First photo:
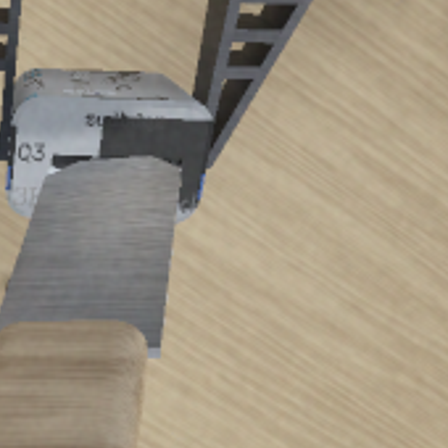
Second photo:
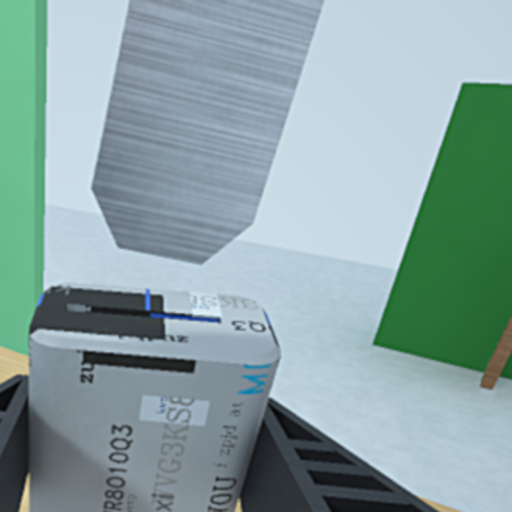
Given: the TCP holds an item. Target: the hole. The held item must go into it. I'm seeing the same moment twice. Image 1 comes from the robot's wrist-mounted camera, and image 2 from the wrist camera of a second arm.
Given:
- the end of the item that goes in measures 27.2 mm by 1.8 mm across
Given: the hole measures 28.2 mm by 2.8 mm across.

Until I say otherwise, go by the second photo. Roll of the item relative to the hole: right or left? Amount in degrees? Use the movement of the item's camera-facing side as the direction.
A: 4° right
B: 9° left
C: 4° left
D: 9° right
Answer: D
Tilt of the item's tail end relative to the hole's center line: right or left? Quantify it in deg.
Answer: right, 7°
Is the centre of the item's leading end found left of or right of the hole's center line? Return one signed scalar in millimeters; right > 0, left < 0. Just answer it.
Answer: 1.6
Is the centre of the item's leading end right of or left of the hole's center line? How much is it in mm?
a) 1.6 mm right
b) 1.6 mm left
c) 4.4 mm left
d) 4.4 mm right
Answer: a
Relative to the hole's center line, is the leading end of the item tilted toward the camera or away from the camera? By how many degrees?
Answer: toward, 14°
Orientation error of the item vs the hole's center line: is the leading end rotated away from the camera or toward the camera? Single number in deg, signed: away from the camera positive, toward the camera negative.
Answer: -14
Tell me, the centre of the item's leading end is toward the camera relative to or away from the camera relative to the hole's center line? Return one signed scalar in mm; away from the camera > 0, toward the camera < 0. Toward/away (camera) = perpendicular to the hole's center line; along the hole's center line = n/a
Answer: -2.6
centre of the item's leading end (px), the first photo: [115, 160]
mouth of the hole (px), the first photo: [115, 163]
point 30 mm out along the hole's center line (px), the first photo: [128, 191]
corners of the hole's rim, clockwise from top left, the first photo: [52, 154], [181, 159], [179, 173], [51, 167]
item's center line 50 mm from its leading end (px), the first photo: [88, 277]
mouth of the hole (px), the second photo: [142, 313]
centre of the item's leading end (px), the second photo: [159, 256]
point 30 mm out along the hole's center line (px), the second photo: [165, 131]
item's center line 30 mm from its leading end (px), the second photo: [214, 48]
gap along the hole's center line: 11.7 mm
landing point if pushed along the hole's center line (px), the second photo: [150, 320]
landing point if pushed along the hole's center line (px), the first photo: [110, 150]
